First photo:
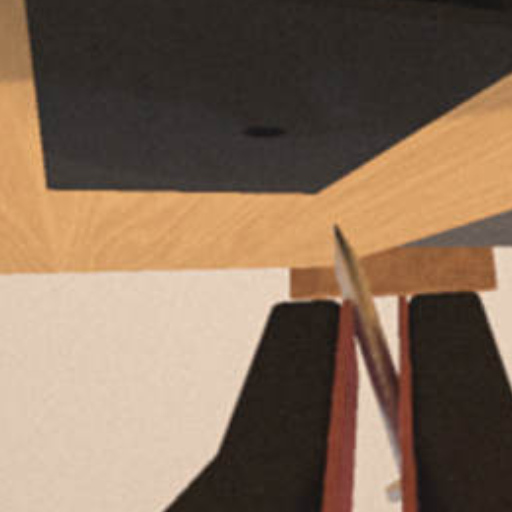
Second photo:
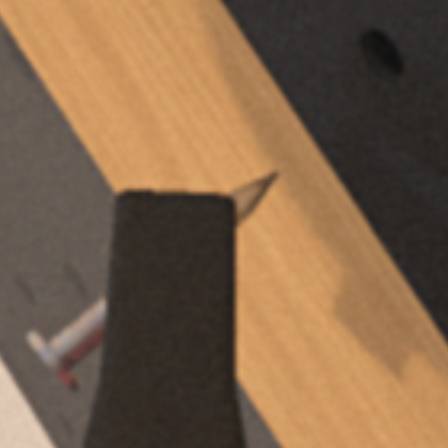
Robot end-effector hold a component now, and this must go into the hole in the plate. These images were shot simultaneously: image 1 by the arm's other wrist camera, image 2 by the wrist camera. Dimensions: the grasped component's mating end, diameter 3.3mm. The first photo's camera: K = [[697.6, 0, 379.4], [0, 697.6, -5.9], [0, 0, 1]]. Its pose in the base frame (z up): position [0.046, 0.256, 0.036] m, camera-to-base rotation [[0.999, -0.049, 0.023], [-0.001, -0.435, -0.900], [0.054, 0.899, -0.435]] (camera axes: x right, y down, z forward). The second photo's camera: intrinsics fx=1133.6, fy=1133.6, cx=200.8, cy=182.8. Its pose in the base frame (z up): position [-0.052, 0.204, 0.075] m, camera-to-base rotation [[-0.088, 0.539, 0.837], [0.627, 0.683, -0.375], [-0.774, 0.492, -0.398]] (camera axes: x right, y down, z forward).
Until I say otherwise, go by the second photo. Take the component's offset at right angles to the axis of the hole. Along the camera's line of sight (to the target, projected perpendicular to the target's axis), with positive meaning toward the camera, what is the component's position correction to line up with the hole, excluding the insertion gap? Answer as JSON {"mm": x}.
{"mm": 8.0}
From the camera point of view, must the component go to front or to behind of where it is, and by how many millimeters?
To front, 8.0 mm
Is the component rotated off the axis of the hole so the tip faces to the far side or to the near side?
Near side
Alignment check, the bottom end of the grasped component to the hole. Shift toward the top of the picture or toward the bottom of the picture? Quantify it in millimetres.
4.2 mm up
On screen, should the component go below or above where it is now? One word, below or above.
above
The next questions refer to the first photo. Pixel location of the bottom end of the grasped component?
(334, 224)
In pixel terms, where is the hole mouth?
(264, 132)
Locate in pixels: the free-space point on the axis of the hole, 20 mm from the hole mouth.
(261, 295)
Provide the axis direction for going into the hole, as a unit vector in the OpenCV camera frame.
[-0.05, -0.90, 0.43]
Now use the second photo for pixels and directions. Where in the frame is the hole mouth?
(381, 55)
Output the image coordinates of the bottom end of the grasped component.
(277, 172)
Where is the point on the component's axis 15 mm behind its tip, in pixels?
(161, 270)
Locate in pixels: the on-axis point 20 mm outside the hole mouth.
(223, 154)
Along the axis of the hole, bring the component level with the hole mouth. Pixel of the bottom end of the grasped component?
(366, 114)
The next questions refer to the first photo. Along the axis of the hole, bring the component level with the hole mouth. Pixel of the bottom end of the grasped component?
(332, 127)
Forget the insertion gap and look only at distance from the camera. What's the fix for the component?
Move it away from the camera.
